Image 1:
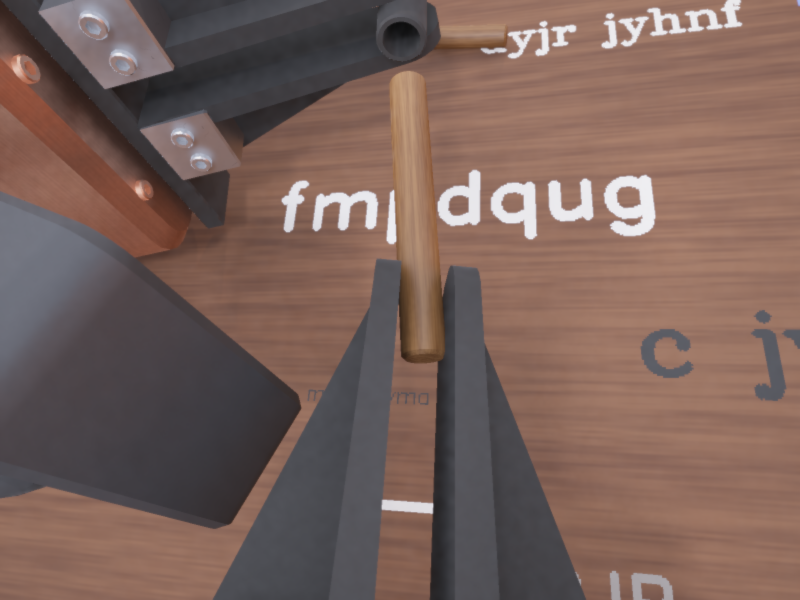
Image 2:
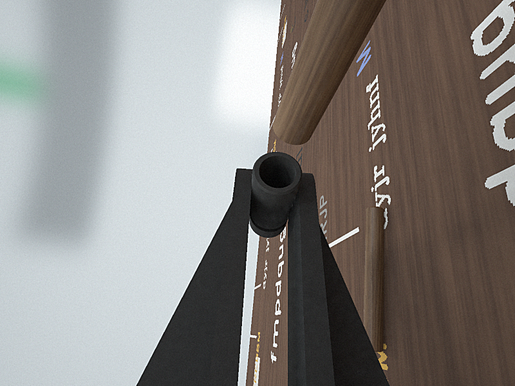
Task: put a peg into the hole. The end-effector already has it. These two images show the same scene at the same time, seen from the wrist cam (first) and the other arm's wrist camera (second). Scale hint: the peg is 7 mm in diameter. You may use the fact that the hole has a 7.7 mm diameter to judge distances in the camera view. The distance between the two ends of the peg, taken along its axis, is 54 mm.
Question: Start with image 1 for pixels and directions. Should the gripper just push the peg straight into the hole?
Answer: Not yet. Tilt the peg's tail end 4 degrees left and 8 degrees to the near side, pivoting on its tip. Move the peg 1.5 mm left and 0.8 mm to the near side. Then guide it straight in.
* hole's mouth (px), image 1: (401, 39)
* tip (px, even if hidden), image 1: (407, 83)
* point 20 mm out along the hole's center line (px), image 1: (398, 108)
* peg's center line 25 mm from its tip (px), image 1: (414, 195)
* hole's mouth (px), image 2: (277, 171)
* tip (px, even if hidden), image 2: (291, 130)
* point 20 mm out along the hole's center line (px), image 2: (291, 103)
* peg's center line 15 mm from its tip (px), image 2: (323, 59)
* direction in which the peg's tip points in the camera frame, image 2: [-0.20, 0.47, 0.86]
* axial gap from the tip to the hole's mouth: 12.0 mm
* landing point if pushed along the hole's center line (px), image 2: (283, 166)
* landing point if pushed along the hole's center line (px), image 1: (408, 44)
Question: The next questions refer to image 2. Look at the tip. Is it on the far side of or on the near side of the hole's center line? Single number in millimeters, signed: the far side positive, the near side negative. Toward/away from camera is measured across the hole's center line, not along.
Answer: +1.4
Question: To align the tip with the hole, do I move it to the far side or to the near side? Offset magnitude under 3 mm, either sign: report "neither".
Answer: neither
